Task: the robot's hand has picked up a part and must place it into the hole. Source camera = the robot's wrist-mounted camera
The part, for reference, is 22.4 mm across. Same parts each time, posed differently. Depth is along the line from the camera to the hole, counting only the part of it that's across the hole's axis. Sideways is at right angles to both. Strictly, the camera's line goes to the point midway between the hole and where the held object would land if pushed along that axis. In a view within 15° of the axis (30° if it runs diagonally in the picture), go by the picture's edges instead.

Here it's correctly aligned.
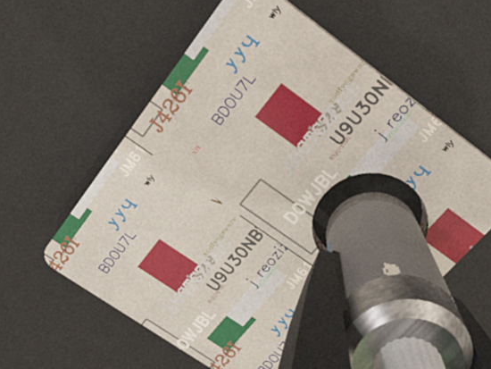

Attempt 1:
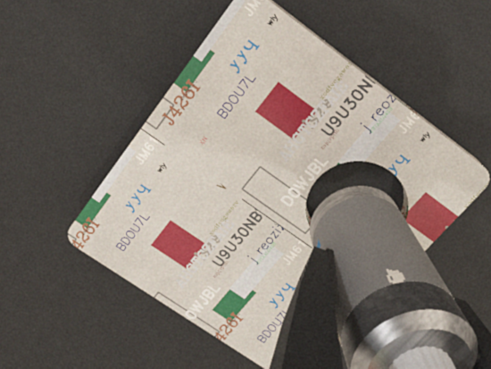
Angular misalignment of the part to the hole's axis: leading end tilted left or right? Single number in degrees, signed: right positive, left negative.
-7
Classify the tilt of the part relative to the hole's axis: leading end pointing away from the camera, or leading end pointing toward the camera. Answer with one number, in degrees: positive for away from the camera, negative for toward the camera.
-7
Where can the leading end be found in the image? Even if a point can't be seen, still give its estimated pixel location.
(352, 221)
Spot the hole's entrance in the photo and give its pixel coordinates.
(356, 208)

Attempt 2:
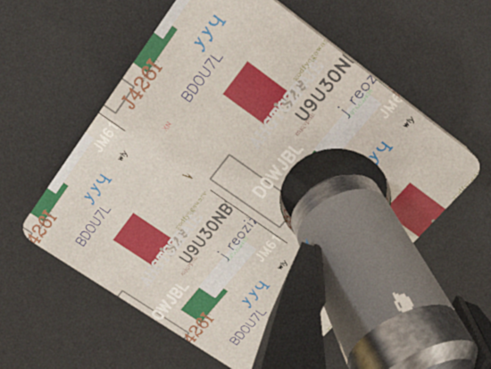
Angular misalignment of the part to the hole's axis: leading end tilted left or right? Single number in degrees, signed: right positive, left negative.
-16
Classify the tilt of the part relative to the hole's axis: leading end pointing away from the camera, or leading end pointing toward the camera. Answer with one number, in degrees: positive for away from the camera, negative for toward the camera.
-25
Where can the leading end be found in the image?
(332, 203)
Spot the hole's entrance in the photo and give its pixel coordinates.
(335, 200)

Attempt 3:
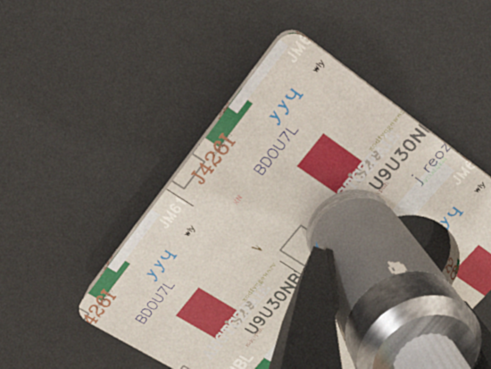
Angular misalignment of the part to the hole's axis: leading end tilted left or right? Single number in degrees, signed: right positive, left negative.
-6
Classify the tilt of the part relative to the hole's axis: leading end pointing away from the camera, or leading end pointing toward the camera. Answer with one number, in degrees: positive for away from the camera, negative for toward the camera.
-3
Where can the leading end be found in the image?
(348, 227)
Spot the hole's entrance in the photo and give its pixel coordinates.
(405, 265)

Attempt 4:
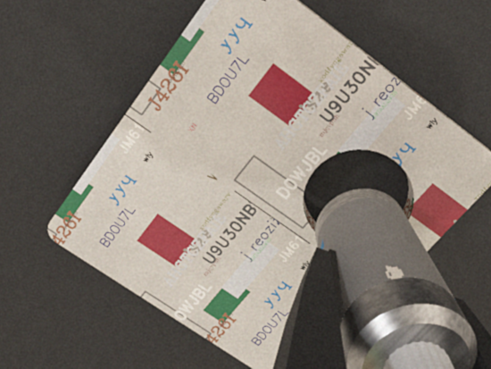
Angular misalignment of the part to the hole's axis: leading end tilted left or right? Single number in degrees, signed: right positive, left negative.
-5
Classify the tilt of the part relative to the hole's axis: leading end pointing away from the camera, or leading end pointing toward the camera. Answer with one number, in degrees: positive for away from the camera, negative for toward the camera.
-4
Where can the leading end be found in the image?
(358, 225)
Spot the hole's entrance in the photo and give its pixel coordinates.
(358, 201)

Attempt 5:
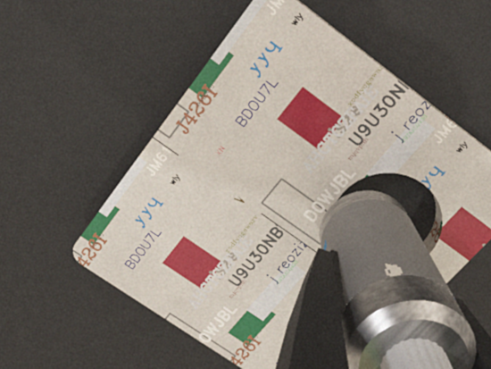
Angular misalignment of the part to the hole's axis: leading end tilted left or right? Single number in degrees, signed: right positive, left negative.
-4
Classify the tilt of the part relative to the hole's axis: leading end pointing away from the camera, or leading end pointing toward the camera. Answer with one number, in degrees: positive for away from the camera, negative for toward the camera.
-2
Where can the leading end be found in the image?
(363, 227)
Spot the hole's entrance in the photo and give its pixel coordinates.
(386, 224)
